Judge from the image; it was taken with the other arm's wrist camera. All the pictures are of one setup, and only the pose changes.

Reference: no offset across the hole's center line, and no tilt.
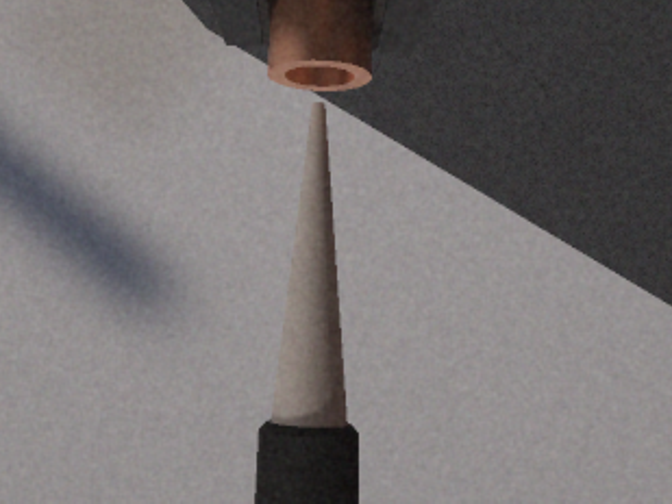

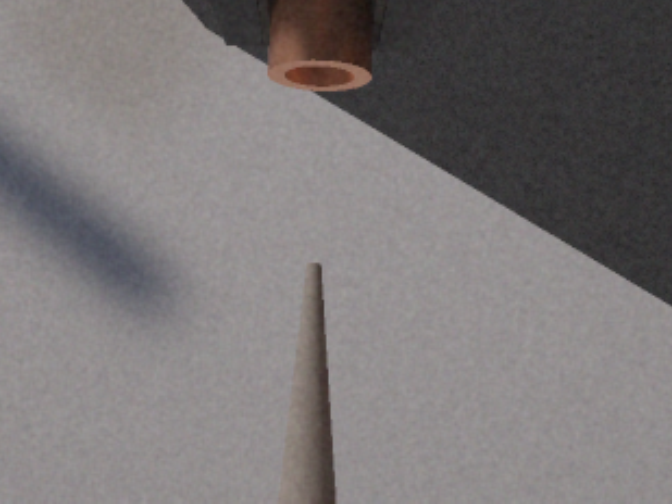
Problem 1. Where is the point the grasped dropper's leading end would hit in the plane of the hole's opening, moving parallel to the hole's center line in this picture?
(319, 76)

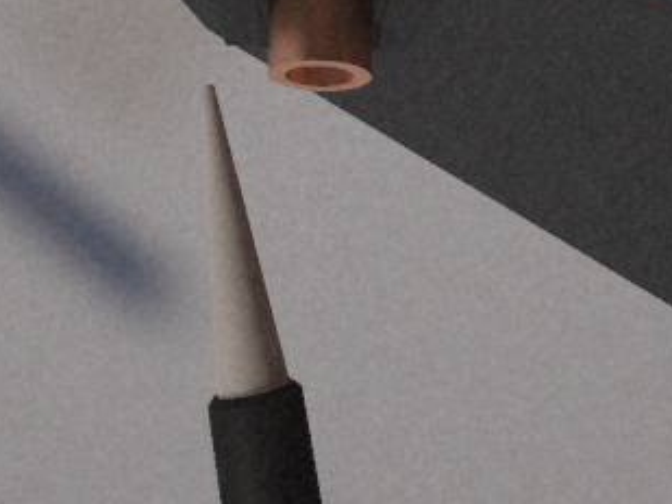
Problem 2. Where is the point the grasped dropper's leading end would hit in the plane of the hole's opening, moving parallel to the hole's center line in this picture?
(208, 72)

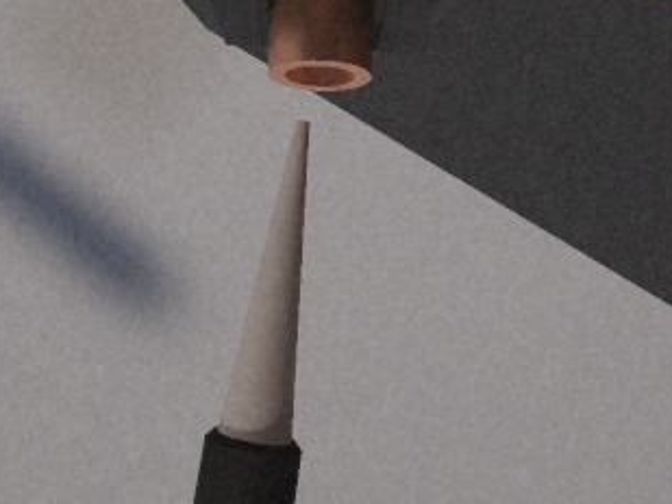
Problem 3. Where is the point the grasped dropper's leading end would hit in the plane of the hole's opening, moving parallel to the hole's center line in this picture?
(304, 78)

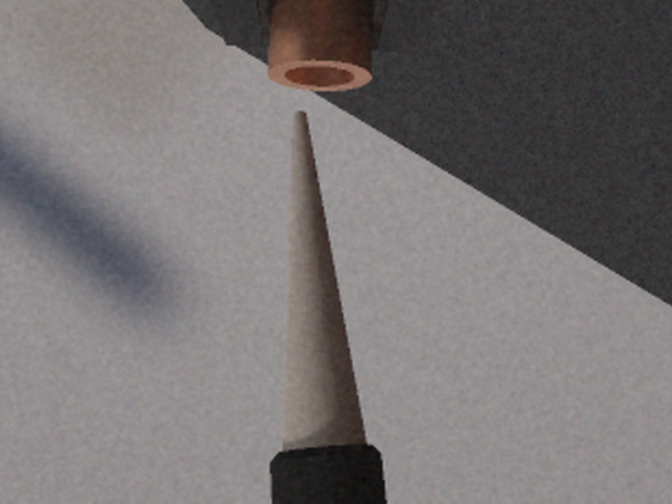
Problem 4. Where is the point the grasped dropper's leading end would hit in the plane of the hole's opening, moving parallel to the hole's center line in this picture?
(301, 69)

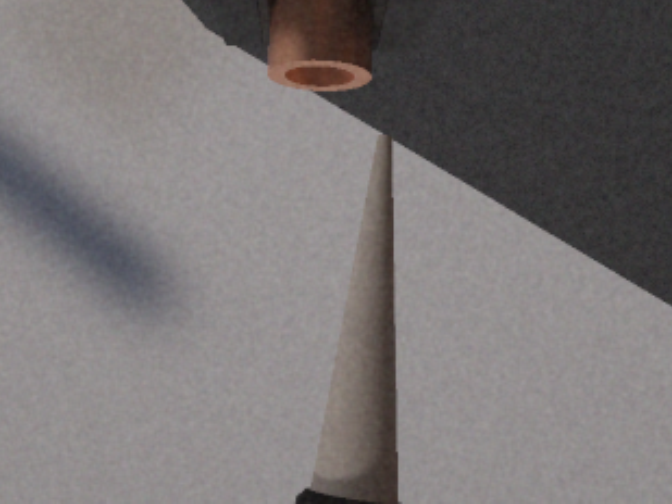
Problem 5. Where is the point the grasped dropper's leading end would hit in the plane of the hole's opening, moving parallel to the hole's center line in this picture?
(384, 63)

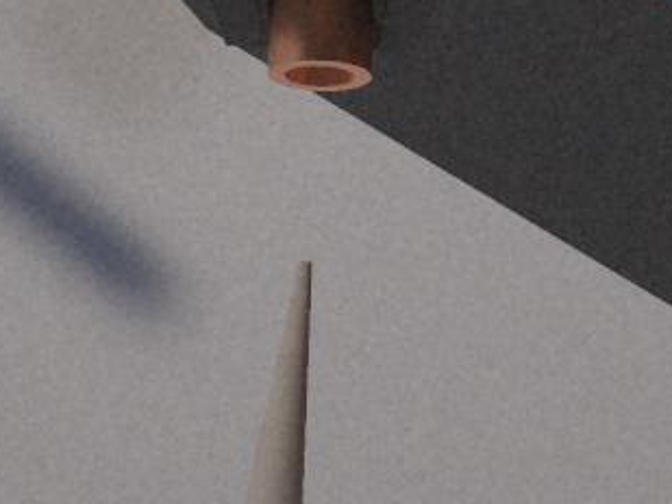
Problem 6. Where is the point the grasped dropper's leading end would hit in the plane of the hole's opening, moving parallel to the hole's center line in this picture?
(311, 89)

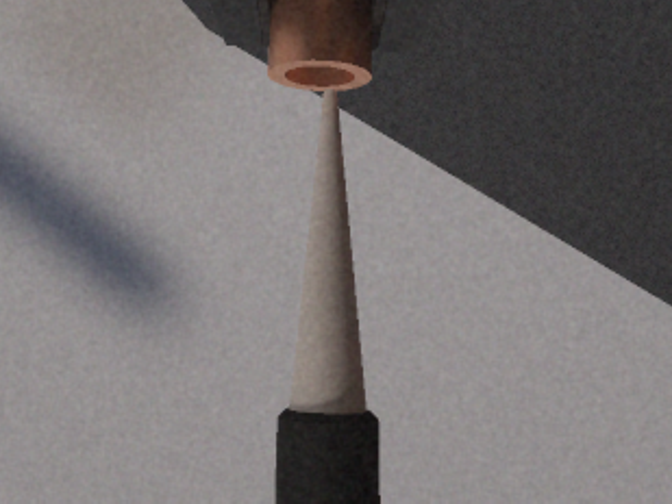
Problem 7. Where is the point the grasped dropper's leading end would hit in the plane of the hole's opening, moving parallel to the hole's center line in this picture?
(330, 74)
